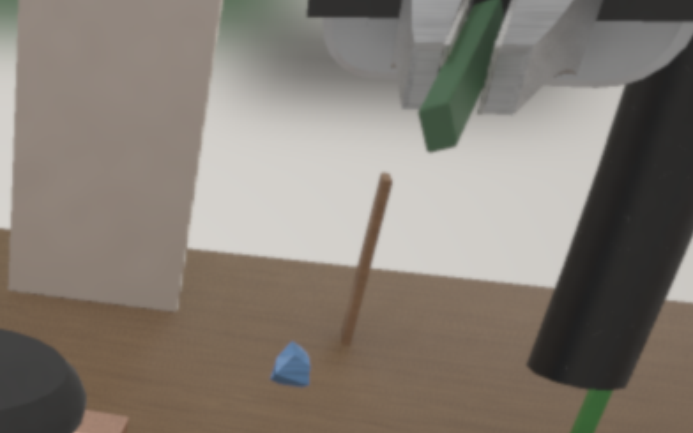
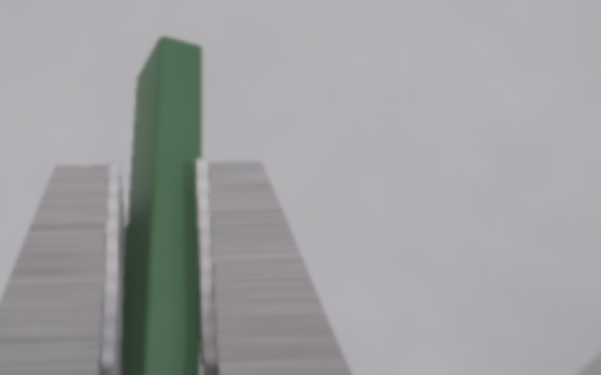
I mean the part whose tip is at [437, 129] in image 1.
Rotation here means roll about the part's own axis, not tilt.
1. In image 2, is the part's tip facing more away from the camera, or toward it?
Away

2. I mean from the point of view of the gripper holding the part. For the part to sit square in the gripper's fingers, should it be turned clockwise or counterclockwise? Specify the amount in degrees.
Counterclockwise, 22°

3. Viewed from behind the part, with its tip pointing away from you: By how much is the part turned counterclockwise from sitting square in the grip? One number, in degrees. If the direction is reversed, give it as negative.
-22

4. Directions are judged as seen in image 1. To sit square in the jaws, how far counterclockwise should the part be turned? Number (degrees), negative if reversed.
-22
